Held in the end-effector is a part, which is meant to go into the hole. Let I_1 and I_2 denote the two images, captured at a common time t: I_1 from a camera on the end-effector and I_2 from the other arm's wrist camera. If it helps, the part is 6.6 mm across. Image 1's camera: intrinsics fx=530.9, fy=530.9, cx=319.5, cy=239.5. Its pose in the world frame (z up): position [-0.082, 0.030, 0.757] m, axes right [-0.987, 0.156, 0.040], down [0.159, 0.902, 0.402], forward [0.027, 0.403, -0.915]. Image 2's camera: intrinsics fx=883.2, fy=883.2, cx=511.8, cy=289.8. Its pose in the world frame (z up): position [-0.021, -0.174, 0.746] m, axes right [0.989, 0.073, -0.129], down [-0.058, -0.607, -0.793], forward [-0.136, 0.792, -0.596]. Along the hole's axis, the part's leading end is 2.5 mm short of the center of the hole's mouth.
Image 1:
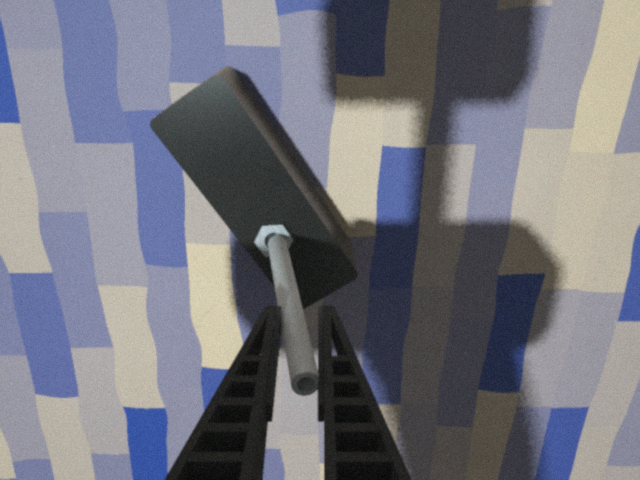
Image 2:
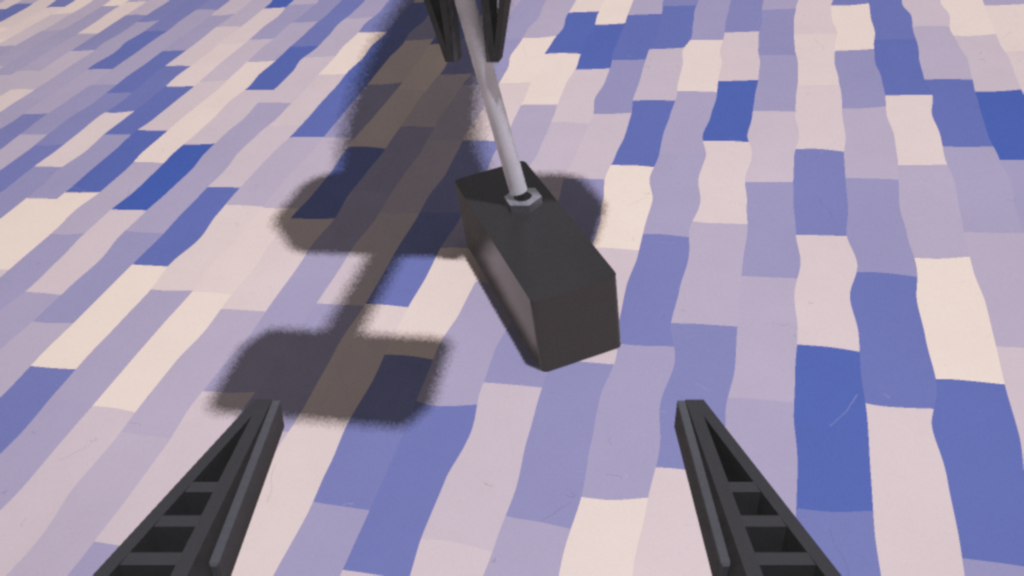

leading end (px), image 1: [277, 243]
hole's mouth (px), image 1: [273, 241]
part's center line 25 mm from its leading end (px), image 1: [283, 274]
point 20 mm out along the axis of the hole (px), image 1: [271, 265]
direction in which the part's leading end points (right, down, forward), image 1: [-0.15, -0.38, 0.91]
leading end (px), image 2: [518, 190]
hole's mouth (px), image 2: [522, 196]
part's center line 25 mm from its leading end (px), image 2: [501, 130]
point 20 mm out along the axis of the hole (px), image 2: [515, 148]
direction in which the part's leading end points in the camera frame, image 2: [0.24, 0.78, 0.58]
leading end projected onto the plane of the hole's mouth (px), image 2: [519, 196]
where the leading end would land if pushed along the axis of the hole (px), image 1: [277, 241]
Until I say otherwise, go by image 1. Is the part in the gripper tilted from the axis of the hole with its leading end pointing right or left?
left
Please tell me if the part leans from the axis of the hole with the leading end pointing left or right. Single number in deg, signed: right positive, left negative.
-6
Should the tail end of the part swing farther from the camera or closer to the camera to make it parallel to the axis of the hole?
farther
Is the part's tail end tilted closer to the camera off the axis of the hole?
yes
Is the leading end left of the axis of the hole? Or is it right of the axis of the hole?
right
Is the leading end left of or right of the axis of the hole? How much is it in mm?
1 mm right
